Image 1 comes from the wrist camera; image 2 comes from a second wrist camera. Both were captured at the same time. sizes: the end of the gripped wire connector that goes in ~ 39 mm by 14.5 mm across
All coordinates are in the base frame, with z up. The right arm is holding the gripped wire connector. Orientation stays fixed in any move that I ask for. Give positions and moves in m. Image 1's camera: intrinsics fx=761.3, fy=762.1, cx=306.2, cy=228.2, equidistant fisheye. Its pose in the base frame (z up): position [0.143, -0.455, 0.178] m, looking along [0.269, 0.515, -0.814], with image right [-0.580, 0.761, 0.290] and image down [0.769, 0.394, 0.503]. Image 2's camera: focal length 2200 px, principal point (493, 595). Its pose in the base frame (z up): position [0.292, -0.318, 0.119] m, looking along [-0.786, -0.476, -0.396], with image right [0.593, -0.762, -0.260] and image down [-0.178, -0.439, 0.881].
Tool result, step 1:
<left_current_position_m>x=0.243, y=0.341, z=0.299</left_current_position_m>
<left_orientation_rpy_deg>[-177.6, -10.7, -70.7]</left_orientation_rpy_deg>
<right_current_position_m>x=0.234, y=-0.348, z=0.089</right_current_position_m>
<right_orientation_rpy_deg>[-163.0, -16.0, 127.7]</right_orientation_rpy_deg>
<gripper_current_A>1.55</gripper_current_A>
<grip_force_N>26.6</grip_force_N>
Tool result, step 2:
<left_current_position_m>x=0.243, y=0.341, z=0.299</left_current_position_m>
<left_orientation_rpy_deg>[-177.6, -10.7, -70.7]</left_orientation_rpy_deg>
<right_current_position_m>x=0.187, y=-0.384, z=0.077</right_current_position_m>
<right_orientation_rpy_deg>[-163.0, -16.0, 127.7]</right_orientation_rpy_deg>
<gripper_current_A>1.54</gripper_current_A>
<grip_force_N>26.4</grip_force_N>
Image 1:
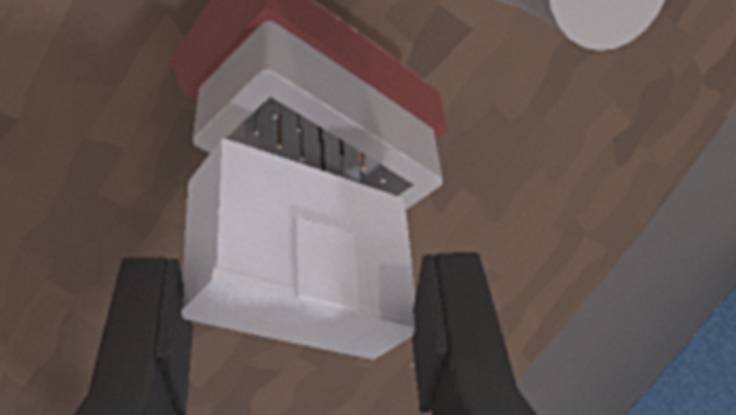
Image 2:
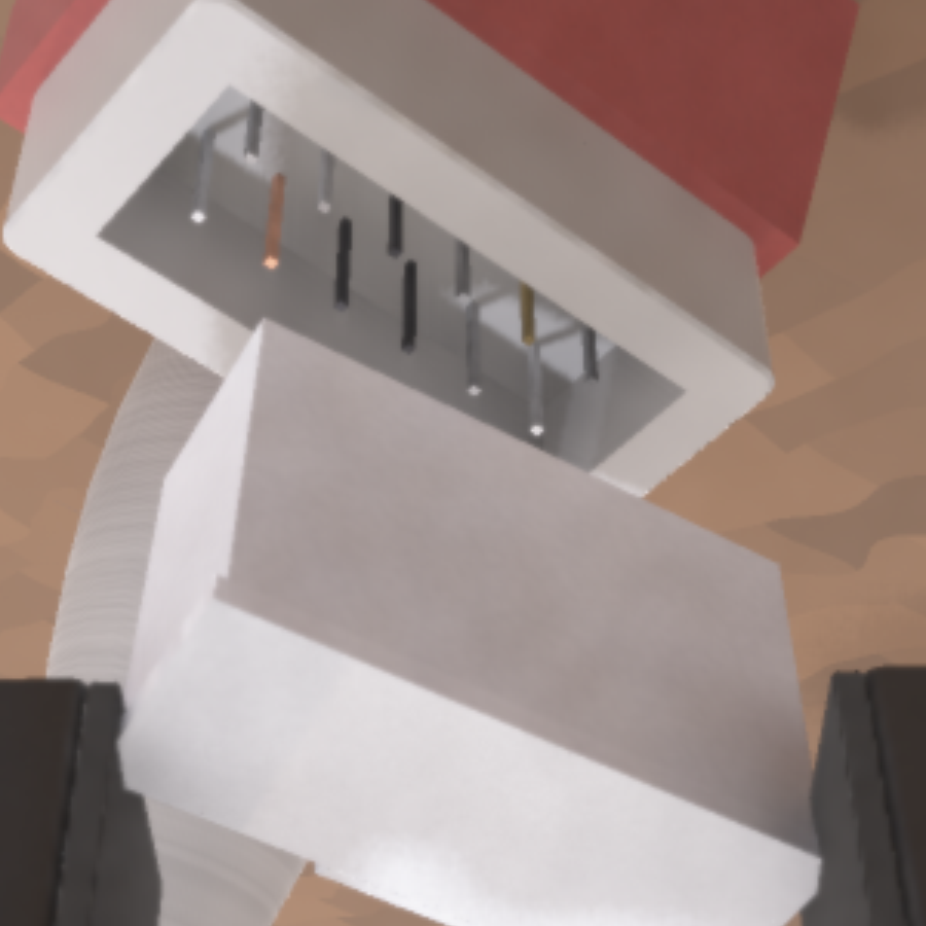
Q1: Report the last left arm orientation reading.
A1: [-177.6, -10.7, -70.7]
